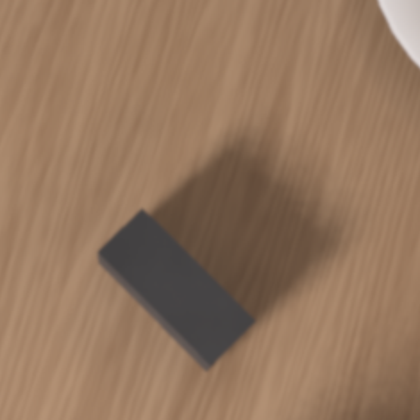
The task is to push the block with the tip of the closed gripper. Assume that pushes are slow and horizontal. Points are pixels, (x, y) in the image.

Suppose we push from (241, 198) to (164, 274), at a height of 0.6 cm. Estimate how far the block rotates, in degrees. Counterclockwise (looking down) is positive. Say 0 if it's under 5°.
45
